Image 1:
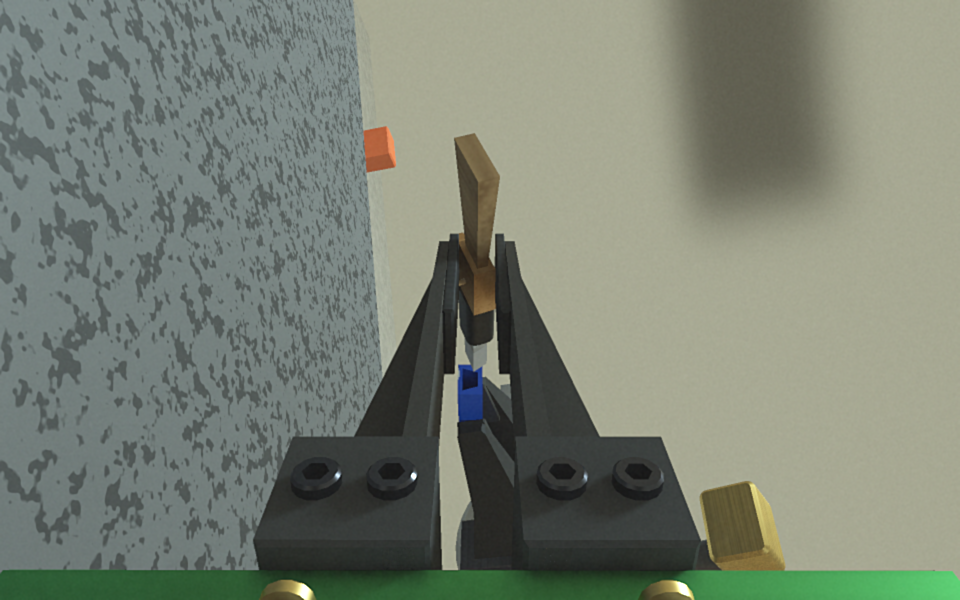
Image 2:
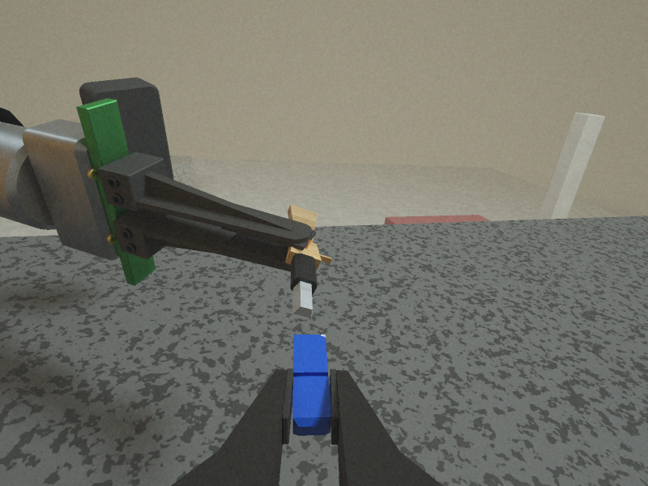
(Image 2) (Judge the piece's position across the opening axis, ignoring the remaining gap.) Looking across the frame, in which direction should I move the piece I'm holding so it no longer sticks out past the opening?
To the right.

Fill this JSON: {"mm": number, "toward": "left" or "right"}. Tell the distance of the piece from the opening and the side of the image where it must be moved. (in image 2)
{"mm": 1.3, "toward": "right"}

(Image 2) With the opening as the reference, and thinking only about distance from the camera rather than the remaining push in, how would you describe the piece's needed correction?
Further from the camera

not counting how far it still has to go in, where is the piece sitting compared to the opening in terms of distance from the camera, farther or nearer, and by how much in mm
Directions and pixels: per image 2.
nearer, 1.8 mm

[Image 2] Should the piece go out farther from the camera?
Yes
